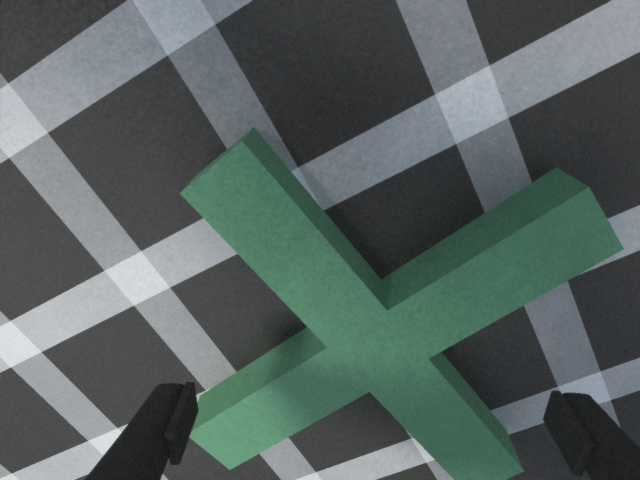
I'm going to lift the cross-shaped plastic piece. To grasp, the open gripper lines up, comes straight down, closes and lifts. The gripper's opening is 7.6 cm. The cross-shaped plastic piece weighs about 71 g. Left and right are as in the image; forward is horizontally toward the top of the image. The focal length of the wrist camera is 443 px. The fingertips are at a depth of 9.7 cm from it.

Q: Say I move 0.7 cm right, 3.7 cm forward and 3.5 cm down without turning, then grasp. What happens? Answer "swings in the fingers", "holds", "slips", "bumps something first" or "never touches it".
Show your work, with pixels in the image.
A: Open fingertips: (246, 184) and (545, 189)
Their height above the table: 0.5 cm
Way in: a finger hits the cross-shaped plastic piece at (568, 199).
Answer: bumps something first

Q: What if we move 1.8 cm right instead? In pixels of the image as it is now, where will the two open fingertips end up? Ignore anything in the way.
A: (280, 397) and (631, 405)

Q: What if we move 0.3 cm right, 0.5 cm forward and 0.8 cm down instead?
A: (218, 354) and (549, 361)
